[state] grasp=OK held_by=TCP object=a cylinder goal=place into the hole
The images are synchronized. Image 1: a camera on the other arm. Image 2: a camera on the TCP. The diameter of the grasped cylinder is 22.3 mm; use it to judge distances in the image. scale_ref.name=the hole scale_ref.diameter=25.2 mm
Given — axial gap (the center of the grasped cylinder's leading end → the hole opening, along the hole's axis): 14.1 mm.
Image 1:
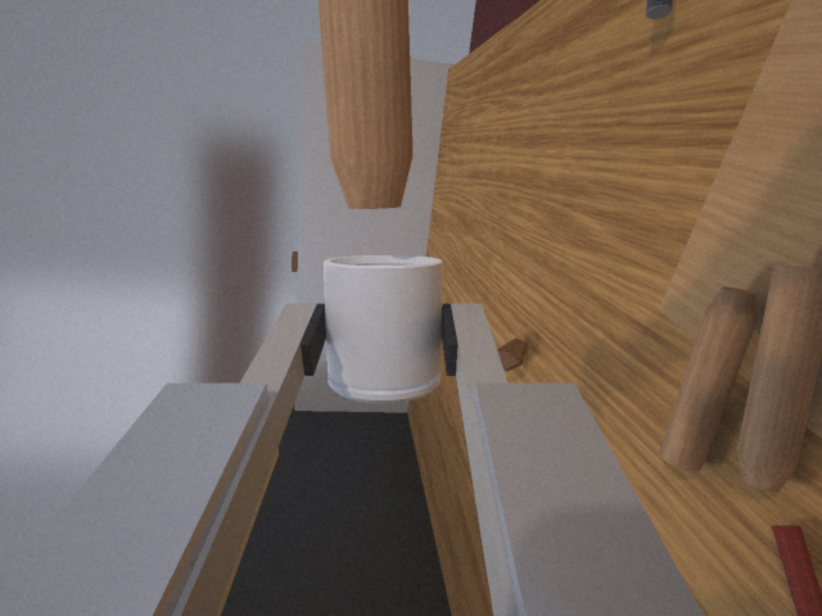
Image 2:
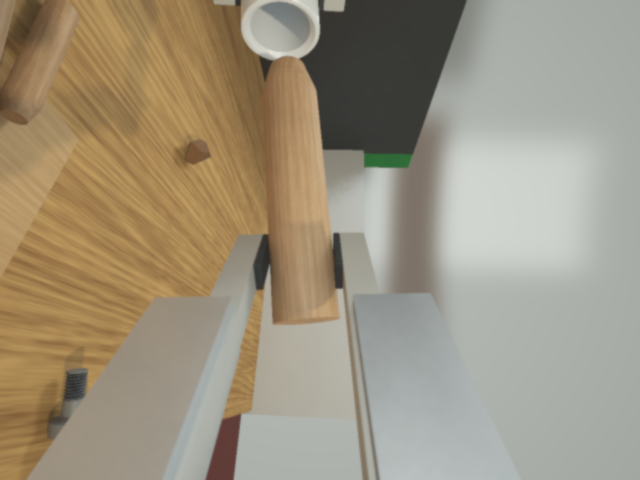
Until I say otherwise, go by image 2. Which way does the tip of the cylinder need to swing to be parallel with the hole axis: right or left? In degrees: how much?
2 degrees right

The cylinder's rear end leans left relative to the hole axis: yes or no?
no

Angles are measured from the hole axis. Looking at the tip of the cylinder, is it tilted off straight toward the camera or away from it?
Away

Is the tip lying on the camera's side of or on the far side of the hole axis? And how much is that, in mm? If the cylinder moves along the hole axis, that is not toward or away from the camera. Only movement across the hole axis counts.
4.6 mm to the far side

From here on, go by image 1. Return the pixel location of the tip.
(374, 207)

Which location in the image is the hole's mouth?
(383, 260)

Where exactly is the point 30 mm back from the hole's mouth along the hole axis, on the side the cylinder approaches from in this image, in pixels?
(382, 145)

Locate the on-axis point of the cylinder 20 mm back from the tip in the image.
(370, 130)

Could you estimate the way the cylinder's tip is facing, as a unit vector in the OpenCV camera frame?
[0.03, 0.96, 0.26]

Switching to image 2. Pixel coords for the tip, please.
(287, 69)

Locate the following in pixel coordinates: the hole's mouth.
(280, 33)

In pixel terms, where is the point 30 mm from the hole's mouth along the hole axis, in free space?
(282, 95)

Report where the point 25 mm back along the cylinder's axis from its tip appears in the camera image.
(291, 119)

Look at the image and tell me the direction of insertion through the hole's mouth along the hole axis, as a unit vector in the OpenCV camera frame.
[-0.05, -0.97, 0.24]

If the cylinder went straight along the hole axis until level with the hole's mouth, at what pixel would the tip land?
(286, 41)

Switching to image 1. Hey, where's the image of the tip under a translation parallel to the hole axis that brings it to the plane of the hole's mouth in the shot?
(375, 258)

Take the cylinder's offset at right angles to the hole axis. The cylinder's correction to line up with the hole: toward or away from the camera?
Toward

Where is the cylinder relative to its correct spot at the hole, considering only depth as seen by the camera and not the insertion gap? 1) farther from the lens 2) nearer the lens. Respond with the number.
1
